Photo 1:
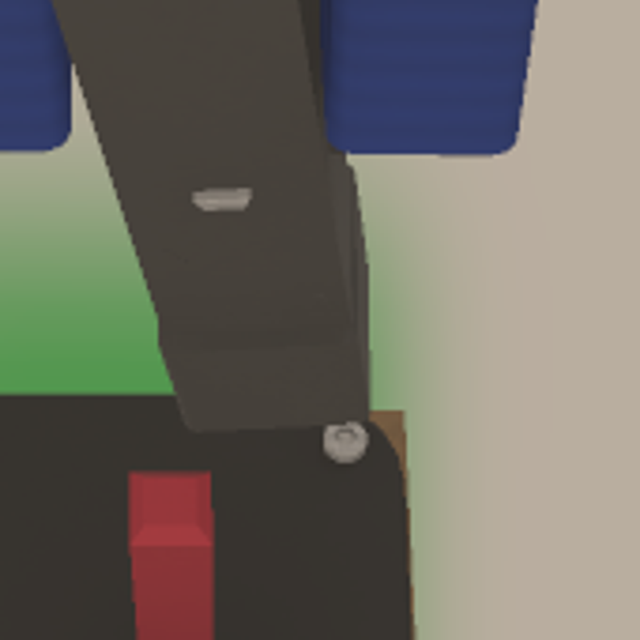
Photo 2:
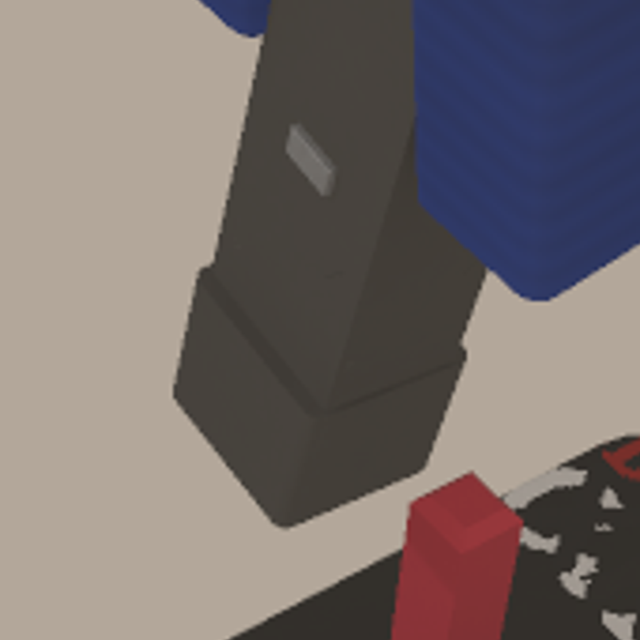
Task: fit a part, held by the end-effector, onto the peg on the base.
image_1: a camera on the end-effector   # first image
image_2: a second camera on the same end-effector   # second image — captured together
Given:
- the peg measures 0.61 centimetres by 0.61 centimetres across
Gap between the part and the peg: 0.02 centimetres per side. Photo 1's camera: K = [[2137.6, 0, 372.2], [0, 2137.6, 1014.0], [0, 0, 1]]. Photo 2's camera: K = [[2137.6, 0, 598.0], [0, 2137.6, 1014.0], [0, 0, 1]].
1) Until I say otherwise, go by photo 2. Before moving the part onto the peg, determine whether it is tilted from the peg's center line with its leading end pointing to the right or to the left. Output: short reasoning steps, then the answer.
Leading end at (300,432)
30 mm back along its center line: (398,98)
If it were straight, that would be at (327,60)
The difference has a component of 75.6 px to the right
At about 16.94 px/mm, that's 75.6 / 16.94 = 4.5 mm
Its rear end leans asin(4.5 / 30) = 9° that way, so its leading end points to the left
Answer: left
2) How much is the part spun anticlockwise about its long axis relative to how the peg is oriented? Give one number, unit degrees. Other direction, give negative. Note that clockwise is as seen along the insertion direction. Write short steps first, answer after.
Across its leading end, its midline runs from (244,362) to (356,502)
Matched to the peg, that would run from (243,363) to (358,501)
So it's rolled about 1° clockwise
Answer: -1
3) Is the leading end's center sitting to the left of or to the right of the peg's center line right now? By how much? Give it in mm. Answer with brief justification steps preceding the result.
Leading end at (300,432), peg at (468,501)
Gap along the axis ≈ 5.4 mm
Pushed straight on, it lands at (296,486)
Its miss has a component of 172.9 px to the left
Scale that way ≈ 13.57 px/mm
Offset = 172.9 / 13.57 = 12.7 mm
Answer: left, 12.7 mm
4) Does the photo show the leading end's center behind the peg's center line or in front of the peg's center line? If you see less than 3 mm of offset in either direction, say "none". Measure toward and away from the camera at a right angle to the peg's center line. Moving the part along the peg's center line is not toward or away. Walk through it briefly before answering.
Photo 2: leading end at (300,432), peg at (468,501)
Photo 1: leading end at (277,344), peg at (170,501)
Let g be the gap along the axis, d the offset away from photo 2's camera, and s the offset to the right in photo 2
s ≈ -12.7 mm
In photo 2 it looks 2.6 mm out along the axis: 0.71 g + 0.71 d + 0.04 s = 2.6
In photo 1 it looks 11.1 mm out along the axis: 0.48 g - 0.62 d - 0.62 s = 11.1
Solving: g = 5.4 mm, d = -1.0 mm
Answer: none
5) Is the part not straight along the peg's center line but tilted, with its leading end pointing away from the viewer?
yes
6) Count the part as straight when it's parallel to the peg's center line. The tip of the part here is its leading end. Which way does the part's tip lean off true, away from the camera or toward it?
Away
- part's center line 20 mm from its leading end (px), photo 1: (240,186)
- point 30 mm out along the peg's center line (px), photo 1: (161,257)
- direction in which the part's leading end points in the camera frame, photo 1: [0.08, 0.20, 0.98]
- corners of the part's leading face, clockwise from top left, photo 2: (165,392), (320,334), (430,470), (278,535)
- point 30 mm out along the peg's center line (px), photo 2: (525,161)
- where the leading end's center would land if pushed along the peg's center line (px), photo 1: (275,384)
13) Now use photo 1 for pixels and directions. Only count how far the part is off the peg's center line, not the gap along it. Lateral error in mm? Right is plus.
7.8 mm
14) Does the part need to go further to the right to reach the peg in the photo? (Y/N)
N
